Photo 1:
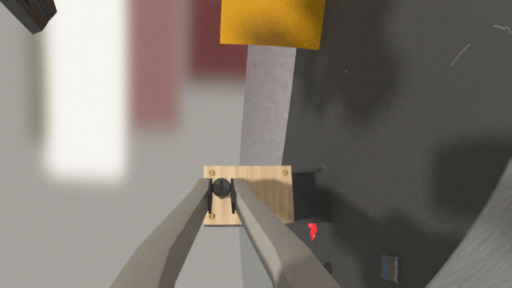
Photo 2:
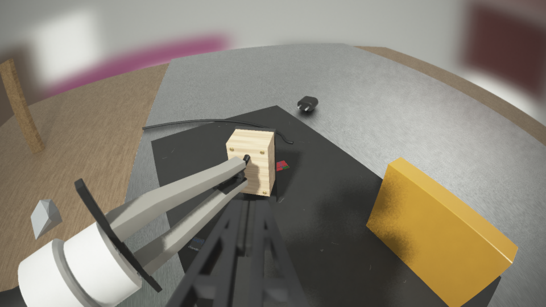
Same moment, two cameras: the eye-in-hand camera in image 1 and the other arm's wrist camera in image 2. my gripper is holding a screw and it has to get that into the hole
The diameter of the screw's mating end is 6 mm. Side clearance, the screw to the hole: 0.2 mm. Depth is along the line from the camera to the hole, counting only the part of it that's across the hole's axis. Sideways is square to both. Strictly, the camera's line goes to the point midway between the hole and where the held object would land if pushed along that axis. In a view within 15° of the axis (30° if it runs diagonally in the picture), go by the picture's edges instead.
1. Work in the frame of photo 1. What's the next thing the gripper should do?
It's lined up and straight, so slide it straight in.
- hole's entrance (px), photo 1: x=221, y=194
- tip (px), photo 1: x=221, y=194
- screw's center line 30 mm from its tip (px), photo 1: x=221, y=187
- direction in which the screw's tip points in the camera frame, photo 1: [-0.12, 0.32, 0.94]
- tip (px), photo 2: x=247, y=156
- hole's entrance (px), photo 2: x=247, y=156
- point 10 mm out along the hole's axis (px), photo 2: x=244, y=162
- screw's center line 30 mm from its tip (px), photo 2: x=237, y=176
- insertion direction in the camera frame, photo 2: [0.21, -0.56, 0.80]
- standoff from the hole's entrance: 0.2 mm
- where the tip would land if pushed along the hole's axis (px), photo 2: x=247, y=156
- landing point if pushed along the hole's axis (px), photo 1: x=221, y=194
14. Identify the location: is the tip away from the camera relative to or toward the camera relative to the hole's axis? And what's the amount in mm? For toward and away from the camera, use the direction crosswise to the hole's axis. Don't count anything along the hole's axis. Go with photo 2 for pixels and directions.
0.0 mm
